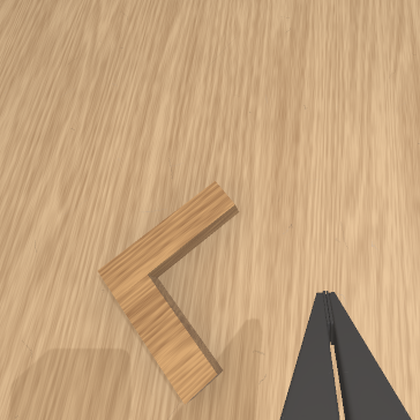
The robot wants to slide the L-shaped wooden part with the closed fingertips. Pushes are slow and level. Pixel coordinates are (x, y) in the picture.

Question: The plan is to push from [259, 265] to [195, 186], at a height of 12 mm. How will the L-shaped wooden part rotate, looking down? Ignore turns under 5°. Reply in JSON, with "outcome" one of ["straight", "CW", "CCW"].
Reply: {"outcome": "CCW"}

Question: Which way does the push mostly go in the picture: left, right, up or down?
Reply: up
